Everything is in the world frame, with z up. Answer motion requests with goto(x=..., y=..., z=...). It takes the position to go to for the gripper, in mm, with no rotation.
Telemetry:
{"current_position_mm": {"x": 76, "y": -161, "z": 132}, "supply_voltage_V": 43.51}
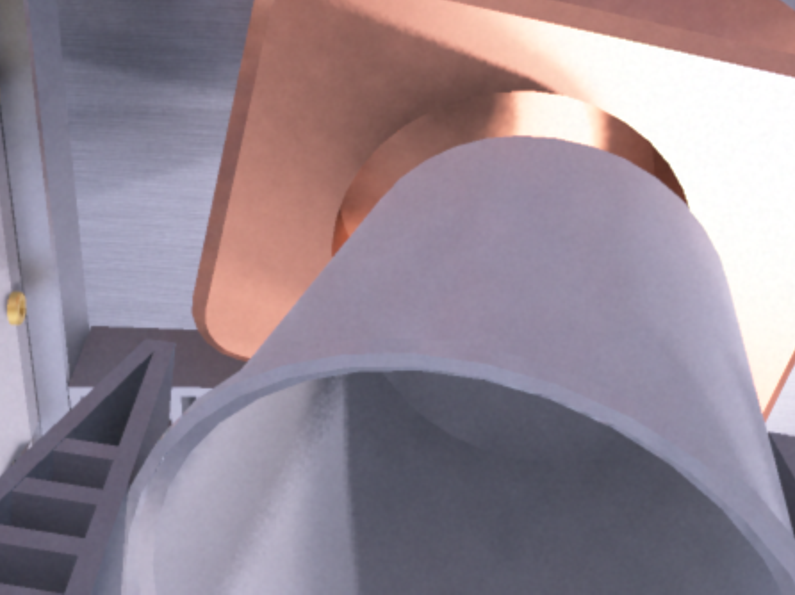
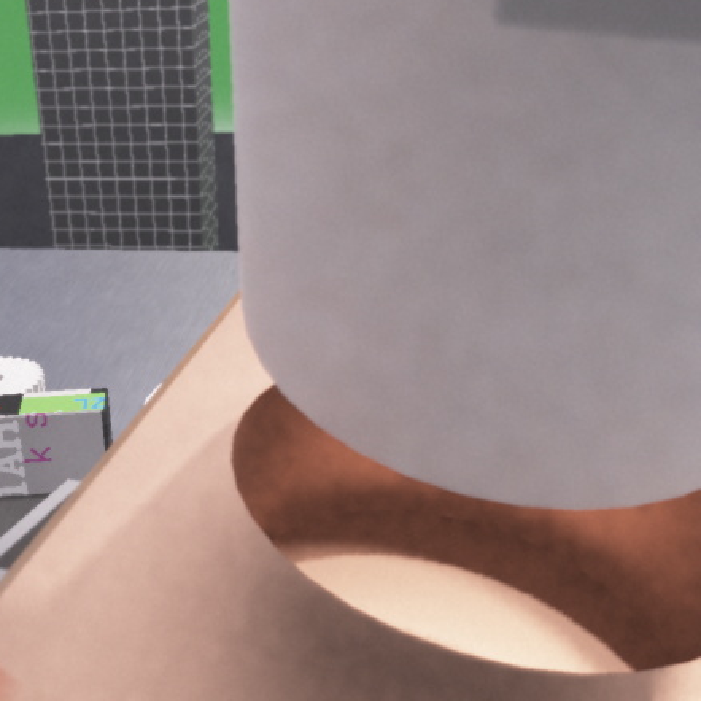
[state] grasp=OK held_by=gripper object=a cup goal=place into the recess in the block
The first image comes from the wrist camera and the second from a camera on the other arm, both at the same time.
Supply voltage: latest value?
43.51 V

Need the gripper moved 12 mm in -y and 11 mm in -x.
goto(x=65, y=-173, z=132)
